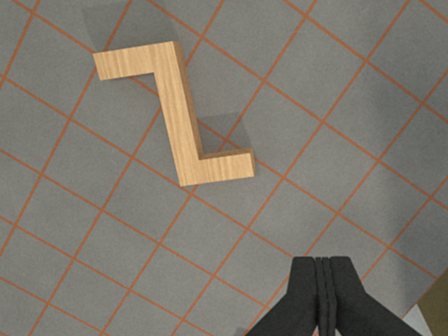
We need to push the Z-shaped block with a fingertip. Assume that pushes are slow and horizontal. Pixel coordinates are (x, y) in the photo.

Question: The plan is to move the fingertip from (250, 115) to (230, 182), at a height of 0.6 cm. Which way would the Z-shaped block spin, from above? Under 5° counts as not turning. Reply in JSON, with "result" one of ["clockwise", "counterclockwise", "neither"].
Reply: {"result": "clockwise"}

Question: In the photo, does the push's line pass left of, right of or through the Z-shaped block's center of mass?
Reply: Right of it

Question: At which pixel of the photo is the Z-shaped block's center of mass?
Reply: (180, 115)

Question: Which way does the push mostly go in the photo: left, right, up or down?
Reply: down
